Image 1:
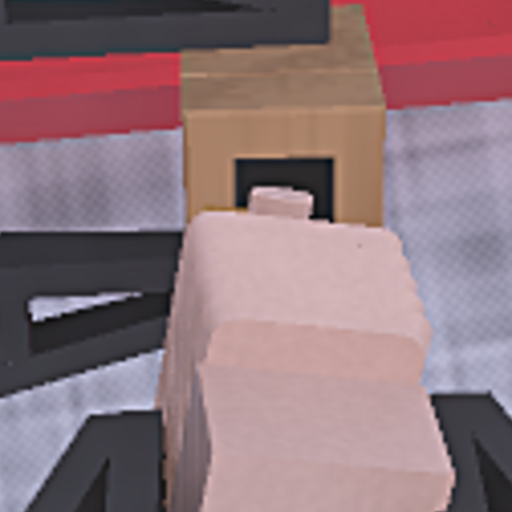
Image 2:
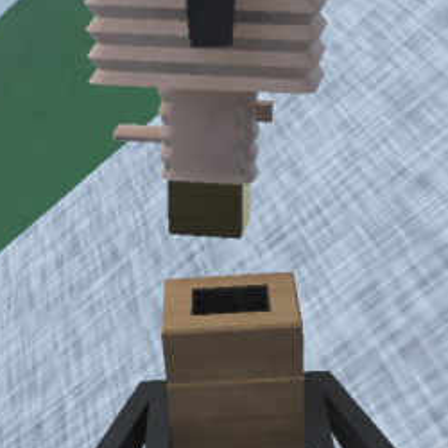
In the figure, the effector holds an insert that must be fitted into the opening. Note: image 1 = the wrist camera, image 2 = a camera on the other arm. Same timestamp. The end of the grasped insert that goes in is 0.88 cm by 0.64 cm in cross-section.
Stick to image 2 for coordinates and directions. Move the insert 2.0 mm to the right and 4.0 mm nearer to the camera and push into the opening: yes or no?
No. That move goes the wrong way. Swing the insert's rear end 4° to the left and 4° nearer to the camera, pivoting on its leading end. Twist it 11° anticlockwise, as seen from its rear end. Shift the insert 2.0 mm to the right and 4.0 mm further from the camera. Then guide it straight in.

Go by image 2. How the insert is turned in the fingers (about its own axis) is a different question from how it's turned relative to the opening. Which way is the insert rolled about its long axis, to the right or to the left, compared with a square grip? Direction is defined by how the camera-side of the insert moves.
left

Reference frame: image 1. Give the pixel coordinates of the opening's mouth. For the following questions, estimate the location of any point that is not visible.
(284, 220)

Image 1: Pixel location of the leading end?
(236, 262)

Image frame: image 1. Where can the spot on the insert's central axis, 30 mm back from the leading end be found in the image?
(288, 495)

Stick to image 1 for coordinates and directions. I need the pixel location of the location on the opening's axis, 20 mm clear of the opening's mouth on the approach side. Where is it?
(297, 337)

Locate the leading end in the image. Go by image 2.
(209, 228)

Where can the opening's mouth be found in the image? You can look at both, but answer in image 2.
(230, 299)

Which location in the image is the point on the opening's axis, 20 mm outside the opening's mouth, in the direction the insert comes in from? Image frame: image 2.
(221, 148)

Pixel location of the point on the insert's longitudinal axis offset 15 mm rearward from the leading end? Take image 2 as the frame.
(210, 99)

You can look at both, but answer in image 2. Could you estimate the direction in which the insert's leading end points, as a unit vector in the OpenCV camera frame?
[-0.01, 0.86, 0.52]

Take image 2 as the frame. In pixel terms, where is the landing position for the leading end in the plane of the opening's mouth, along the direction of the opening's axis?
(215, 315)

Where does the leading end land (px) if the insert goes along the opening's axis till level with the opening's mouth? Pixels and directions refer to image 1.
(231, 197)
